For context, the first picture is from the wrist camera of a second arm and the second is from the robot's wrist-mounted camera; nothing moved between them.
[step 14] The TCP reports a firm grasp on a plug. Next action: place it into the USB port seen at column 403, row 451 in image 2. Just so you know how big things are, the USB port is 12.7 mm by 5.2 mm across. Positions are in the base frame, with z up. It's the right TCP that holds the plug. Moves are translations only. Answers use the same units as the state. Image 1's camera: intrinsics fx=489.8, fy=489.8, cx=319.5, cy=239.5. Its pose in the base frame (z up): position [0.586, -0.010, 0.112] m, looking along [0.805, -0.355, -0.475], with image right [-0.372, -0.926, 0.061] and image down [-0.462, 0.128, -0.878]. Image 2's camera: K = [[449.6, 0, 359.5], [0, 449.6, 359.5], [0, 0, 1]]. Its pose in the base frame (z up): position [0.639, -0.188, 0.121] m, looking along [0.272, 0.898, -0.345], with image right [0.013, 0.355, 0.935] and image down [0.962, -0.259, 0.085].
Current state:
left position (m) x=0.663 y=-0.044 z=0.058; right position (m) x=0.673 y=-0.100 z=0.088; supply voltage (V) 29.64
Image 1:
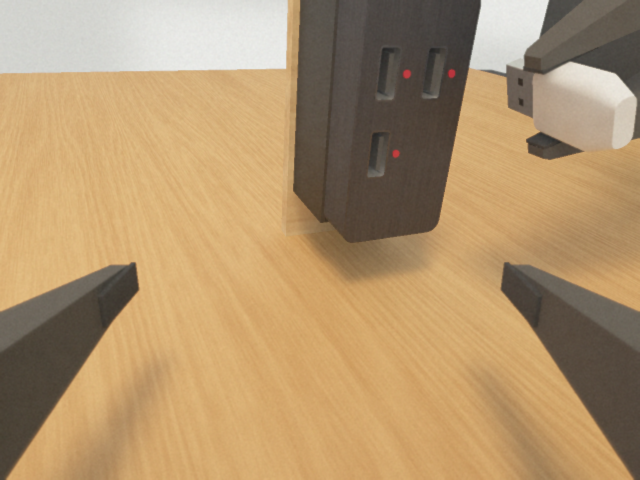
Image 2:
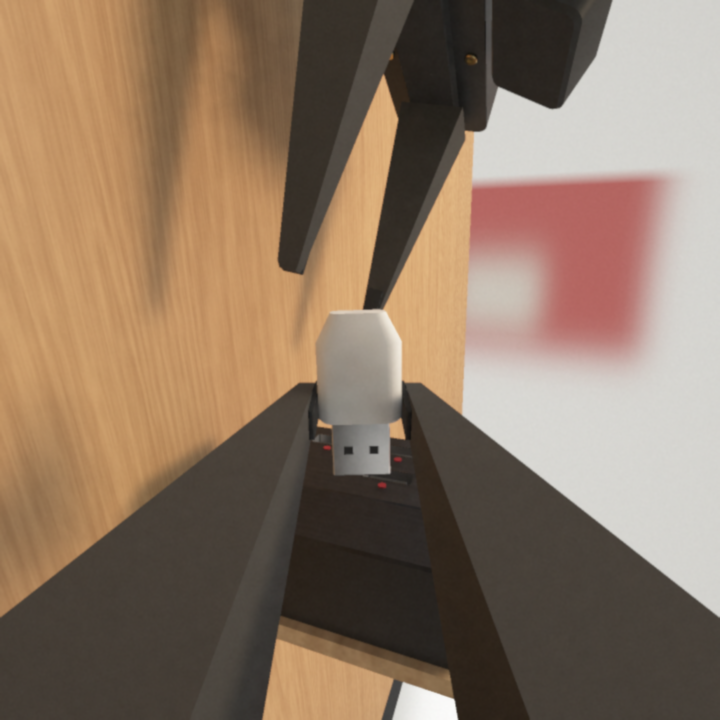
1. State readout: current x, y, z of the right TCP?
x=0.673 y=-0.100 z=0.088
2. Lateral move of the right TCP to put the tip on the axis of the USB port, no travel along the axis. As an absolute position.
x=0.673 y=-0.069 z=0.089
